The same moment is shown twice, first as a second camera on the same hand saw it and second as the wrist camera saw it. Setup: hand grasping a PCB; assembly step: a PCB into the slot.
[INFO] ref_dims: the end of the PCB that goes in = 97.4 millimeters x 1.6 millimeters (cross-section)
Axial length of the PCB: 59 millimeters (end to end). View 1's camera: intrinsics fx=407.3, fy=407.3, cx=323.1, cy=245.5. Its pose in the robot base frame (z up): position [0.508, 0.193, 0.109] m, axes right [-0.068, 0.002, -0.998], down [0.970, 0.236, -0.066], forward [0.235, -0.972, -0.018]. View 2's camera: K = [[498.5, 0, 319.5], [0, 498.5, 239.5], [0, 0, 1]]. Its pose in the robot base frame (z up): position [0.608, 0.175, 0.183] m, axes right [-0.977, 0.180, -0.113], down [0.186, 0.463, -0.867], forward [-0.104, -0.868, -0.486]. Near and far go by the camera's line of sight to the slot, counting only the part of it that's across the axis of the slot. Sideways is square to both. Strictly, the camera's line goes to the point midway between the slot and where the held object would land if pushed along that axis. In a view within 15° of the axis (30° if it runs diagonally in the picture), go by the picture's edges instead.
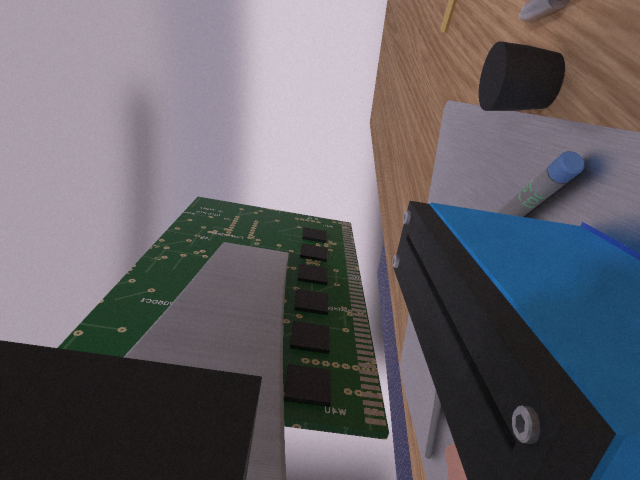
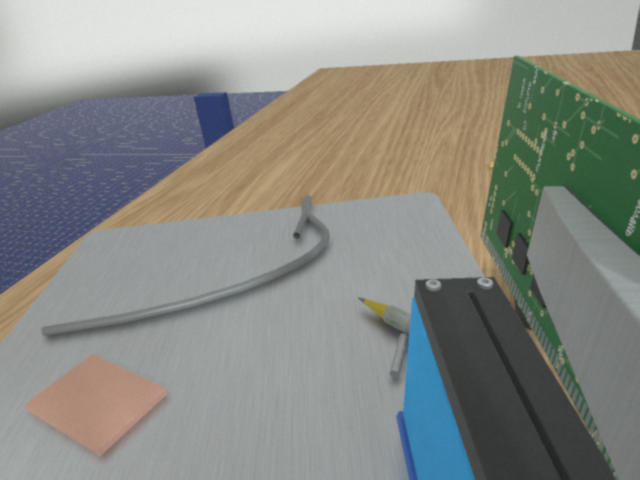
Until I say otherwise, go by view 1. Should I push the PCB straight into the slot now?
Yes. It's lined up and straight, so push it straight in.
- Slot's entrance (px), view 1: (438, 299)
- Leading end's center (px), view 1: (362, 288)
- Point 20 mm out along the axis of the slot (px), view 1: (367, 289)
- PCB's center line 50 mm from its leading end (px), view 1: (178, 259)
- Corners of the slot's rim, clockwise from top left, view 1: (408, 235), (509, 432), (505, 441), (406, 240)
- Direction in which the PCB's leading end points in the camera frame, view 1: [0.98, 0.16, 0.08]
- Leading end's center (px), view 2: (536, 332)
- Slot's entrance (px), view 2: (522, 394)
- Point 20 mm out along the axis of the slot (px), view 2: (536, 337)
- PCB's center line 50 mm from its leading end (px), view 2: (589, 143)
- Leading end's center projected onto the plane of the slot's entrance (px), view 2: (521, 393)
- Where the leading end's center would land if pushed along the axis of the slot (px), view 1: (438, 299)
